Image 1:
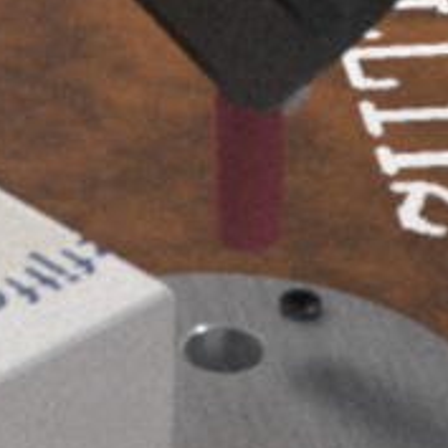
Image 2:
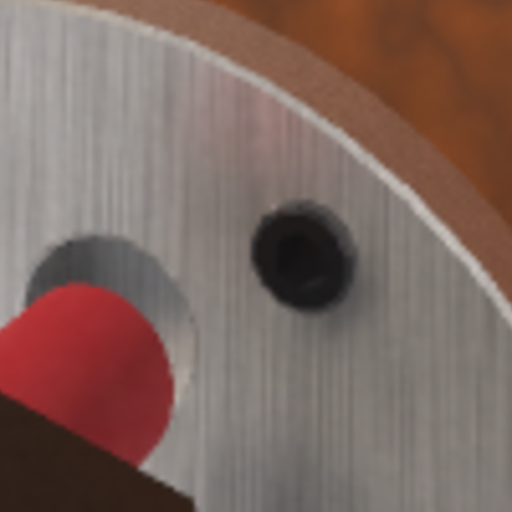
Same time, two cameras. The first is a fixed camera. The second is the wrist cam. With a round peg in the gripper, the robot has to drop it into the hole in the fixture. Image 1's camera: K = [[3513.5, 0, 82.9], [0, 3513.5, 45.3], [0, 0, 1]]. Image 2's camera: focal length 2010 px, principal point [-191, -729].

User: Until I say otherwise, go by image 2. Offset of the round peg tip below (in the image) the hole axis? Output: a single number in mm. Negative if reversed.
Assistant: -3.6

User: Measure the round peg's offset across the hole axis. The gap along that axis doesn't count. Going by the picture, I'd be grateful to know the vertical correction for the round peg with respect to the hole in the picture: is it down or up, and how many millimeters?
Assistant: Down, 3.6 mm
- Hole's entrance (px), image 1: [223, 348]
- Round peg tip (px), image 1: [248, 236]
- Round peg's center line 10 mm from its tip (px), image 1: [248, 174]
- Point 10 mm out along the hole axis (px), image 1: [225, 290]
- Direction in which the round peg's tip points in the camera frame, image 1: [0.02, 0.89, 0.45]
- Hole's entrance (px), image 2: [105, 332]
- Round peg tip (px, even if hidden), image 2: [93, 374]
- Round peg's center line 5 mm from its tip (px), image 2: [66, 400]
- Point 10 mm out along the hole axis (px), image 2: [58, 387]
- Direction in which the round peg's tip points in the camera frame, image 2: [0.43, 0.18, 0.88]
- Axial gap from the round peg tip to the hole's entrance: 16.3 mm
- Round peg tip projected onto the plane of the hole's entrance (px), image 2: [165, 285]
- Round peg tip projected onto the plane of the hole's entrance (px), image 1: [245, 330]

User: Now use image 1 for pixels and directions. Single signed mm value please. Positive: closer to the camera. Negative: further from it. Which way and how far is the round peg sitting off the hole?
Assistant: -4.7

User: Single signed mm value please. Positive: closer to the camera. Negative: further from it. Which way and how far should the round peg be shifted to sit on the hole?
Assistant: 4.7
